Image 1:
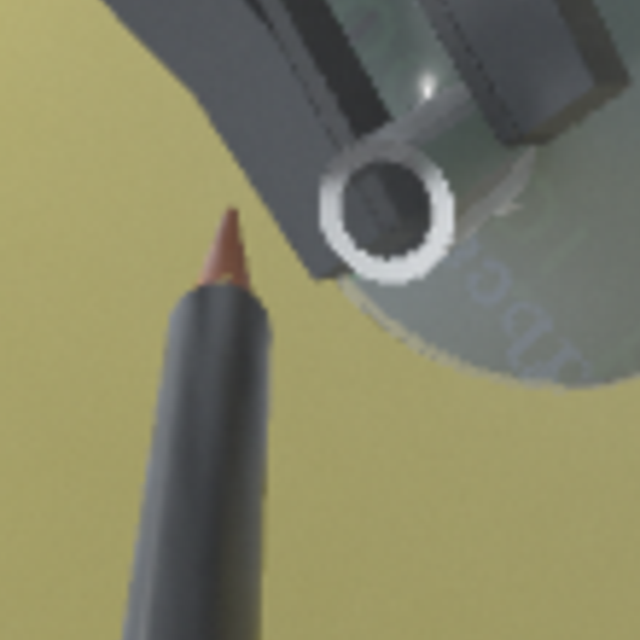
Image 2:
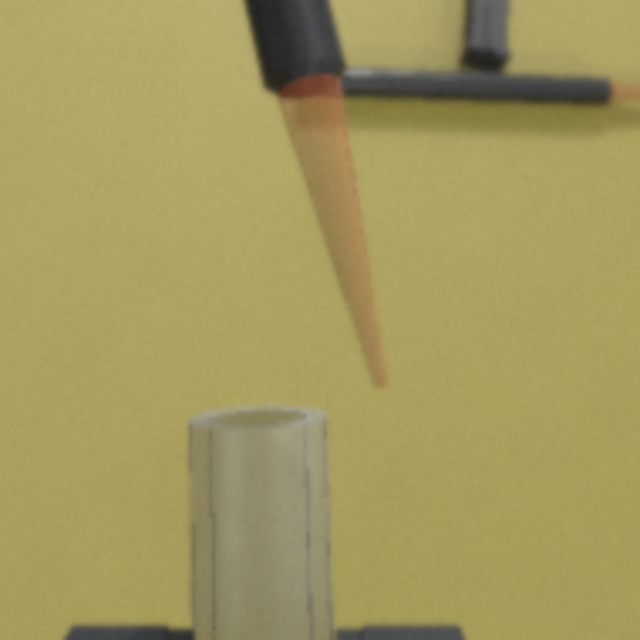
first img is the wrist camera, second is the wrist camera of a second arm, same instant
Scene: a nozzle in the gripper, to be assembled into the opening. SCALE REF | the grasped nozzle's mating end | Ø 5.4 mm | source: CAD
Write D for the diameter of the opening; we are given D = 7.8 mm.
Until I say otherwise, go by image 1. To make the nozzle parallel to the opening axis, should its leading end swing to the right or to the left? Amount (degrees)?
19° right
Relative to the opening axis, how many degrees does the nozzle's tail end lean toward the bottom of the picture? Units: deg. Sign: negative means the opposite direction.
5
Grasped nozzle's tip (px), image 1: (230, 213)
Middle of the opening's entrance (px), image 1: (386, 210)
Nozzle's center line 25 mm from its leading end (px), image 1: (219, 330)
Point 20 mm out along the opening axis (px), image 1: (302, 271)
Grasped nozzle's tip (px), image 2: (381, 386)
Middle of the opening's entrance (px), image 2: (258, 417)
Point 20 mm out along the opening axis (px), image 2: (252, 165)
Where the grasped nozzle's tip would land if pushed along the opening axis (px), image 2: (382, 427)
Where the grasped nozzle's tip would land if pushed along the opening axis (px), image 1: (244, 205)
